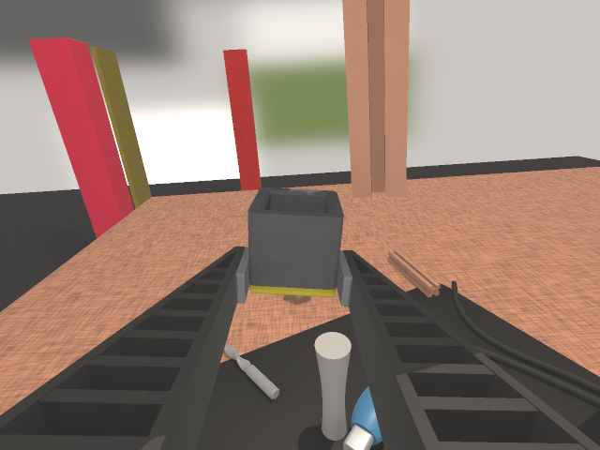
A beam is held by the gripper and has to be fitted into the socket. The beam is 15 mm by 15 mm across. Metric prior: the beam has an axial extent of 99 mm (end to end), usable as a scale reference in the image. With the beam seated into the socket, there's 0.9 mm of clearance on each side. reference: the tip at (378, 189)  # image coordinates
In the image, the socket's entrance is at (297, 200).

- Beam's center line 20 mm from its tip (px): (377, 121)
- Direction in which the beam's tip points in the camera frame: [0.11, 0.92, 0.38]
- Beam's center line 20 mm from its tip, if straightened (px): (388, 121)
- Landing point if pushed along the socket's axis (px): (377, 194)

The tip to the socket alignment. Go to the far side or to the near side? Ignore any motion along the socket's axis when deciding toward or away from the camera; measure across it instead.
Near side

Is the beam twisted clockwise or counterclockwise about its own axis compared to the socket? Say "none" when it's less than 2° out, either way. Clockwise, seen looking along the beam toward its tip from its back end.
Clockwise

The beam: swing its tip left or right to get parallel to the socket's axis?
Left

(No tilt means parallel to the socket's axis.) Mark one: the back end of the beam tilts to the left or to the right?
left

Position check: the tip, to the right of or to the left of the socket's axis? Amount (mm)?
23 mm right

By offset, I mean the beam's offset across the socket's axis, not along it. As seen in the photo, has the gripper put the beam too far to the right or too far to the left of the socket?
It has put it too far to the right.
